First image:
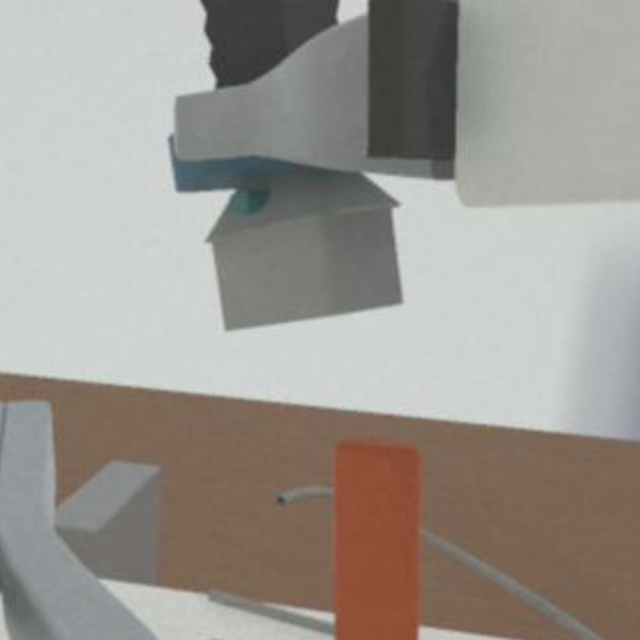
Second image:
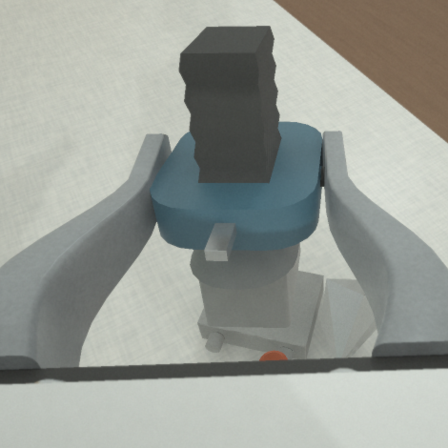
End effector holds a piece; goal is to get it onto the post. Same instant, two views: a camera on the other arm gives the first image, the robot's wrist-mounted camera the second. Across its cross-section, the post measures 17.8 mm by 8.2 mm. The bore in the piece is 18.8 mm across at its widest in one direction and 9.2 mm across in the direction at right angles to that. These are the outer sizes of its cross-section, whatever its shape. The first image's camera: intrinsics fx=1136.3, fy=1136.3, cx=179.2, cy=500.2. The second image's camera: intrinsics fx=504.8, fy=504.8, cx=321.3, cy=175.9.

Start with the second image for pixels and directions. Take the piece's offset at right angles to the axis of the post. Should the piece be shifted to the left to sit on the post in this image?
No
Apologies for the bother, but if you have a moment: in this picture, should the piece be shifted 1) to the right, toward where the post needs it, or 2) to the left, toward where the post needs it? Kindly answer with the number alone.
1
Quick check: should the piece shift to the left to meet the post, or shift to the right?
It should shift to the right.
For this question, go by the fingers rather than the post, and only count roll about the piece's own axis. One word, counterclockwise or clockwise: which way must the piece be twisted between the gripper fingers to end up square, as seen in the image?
counterclockwise
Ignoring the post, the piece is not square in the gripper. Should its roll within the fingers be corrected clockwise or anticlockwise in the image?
Anticlockwise
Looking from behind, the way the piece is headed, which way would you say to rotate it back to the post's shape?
Counterclockwise.
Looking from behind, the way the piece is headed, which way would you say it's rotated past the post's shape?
Clockwise.
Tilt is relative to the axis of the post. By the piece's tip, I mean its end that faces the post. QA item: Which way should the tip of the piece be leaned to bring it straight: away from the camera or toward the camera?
The tip should be leaned 8° away from the camera.
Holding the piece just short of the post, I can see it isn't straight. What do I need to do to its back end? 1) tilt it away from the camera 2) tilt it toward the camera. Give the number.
2
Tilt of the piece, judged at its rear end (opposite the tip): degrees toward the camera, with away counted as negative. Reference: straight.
-8°
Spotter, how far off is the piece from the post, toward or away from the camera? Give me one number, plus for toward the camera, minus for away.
-13.0 mm
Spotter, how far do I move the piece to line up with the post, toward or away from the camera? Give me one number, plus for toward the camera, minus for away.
+13.0 mm
